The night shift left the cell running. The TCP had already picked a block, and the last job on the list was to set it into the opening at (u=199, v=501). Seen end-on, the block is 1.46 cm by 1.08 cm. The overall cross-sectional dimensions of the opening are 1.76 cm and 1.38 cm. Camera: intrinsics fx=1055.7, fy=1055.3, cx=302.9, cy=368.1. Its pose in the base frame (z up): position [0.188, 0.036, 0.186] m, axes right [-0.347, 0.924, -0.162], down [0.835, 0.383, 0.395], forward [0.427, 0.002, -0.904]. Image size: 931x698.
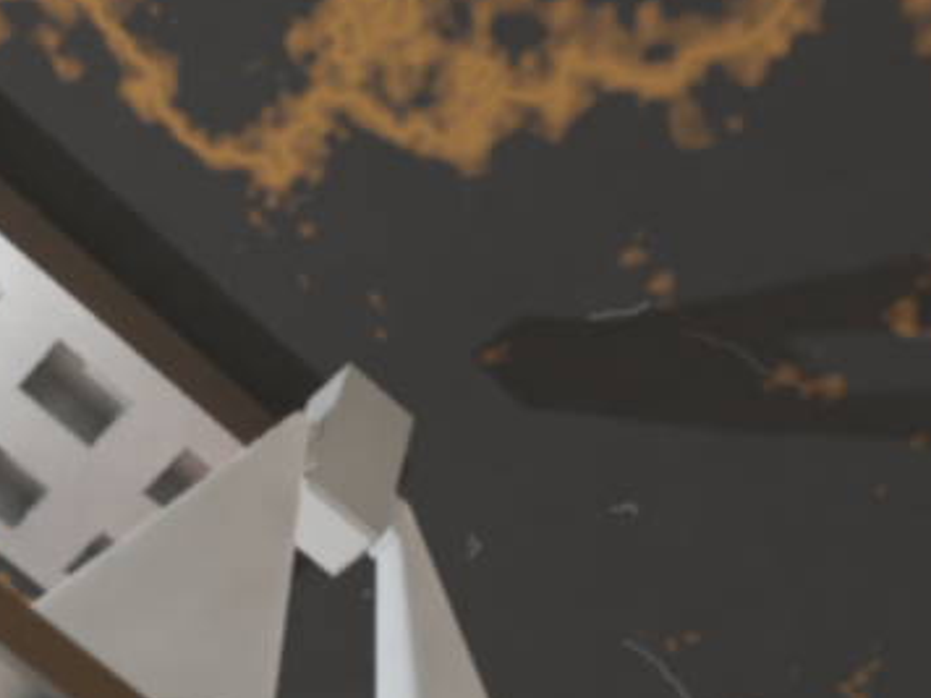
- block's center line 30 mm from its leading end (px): (326, 509)
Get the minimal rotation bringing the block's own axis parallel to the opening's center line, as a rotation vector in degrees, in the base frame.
[-1, -7, 0]
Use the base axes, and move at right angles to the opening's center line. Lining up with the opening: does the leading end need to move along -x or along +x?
+x
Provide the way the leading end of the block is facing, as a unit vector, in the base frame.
[-0.12, 0.02, -0.99]
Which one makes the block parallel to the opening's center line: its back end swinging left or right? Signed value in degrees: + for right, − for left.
1
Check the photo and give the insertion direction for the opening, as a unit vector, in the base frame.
[0.00, 0.00, -1.00]
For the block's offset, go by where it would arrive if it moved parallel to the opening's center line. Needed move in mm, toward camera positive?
-34 mm
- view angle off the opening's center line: 34 deg
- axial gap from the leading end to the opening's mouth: 5 mm
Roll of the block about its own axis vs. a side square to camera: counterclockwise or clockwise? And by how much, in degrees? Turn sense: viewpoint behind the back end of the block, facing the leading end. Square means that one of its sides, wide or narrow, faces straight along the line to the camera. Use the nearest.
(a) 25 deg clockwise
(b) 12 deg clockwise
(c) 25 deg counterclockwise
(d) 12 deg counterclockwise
a
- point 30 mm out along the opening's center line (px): (153, 594)
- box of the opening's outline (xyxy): [142, 449, 256, 551]
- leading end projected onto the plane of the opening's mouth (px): (365, 395)
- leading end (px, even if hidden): (362, 406)
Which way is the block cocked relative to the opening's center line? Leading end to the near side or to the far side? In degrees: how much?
near side, 7 deg
